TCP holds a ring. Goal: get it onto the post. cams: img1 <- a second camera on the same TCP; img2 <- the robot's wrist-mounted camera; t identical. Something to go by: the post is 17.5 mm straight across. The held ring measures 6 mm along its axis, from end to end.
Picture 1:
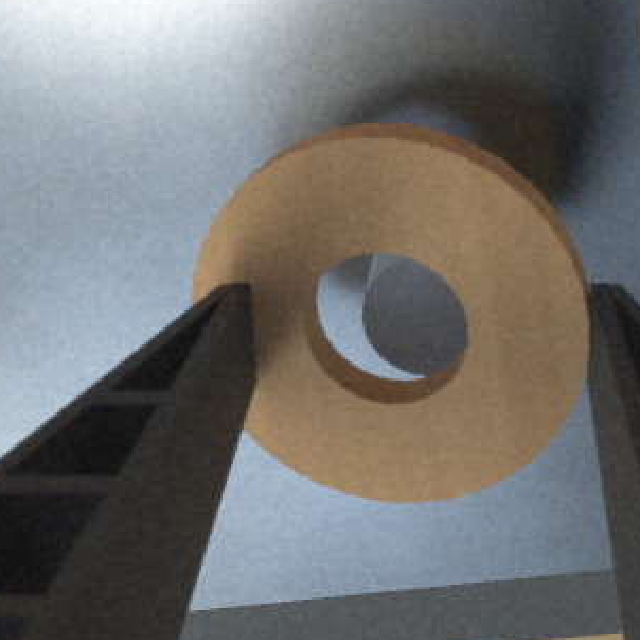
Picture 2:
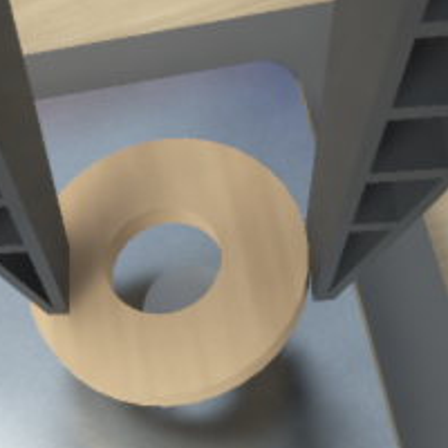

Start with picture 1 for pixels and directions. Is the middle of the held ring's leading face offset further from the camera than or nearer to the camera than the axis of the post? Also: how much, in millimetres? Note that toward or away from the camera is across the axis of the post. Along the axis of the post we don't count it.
4 mm nearer

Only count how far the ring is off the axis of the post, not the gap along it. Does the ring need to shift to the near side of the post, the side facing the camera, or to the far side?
far

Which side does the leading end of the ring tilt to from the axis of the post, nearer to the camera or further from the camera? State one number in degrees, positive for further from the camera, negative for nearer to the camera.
-1

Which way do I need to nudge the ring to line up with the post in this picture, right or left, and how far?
Right, 4 mm

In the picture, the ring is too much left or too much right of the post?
Too much left
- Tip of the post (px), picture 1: (429, 316)
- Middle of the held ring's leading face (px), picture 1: (395, 308)
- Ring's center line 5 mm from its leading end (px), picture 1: (386, 327)
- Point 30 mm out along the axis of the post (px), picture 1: (417, 451)
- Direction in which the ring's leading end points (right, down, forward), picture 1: [0.13, -0.31, 0.94]
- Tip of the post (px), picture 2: (192, 309)
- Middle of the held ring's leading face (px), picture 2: (168, 273)
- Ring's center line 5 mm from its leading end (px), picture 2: (163, 261)
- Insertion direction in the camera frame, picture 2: [0.11, 0.43, 0.90]
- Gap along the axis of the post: 6 mm
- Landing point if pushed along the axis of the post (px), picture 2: (170, 288)
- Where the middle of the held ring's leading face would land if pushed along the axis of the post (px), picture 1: (399, 286)

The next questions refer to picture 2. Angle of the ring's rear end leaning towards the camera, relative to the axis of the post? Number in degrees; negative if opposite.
0
